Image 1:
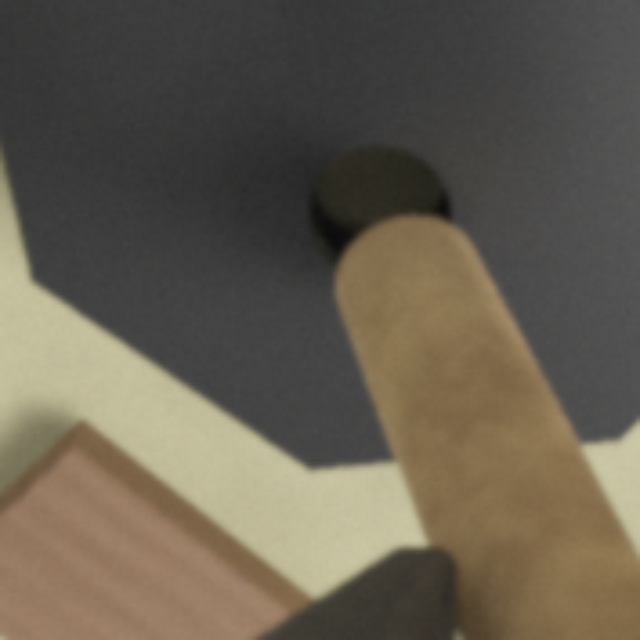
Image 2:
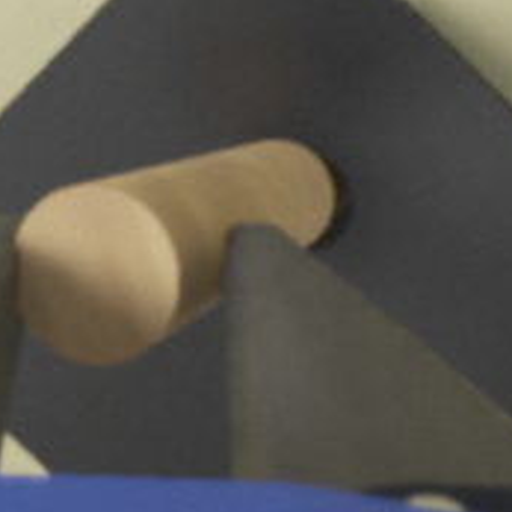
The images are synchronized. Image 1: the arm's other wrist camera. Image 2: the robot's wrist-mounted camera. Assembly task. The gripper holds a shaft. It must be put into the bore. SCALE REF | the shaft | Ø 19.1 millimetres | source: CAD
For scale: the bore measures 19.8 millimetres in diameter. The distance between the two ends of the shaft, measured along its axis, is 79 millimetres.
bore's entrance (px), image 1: x=380, y=216
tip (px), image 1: x=408, y=281
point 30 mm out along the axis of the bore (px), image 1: x=383, y=298
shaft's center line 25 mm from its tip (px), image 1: x=455, y=385
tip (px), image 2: x=277, y=196
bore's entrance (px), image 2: x=298, y=203
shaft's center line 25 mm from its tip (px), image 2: x=236, y=214
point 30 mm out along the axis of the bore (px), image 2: x=288, y=255
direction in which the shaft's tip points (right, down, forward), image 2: [0.36, -0.05, 0.93]
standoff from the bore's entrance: 13.0 mm
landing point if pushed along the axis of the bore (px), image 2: x=282, y=177
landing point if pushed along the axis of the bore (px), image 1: x=405, y=247

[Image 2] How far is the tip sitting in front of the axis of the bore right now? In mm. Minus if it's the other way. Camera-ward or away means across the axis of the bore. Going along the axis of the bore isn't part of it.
+4.1

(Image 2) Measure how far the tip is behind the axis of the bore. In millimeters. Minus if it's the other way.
-4.1

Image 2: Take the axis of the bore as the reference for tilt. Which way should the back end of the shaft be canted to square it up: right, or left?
It should be canted right.

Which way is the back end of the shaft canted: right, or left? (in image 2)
It's canted left.

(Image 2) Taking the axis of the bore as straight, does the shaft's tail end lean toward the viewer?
yes

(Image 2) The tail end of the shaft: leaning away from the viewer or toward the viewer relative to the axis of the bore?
toward
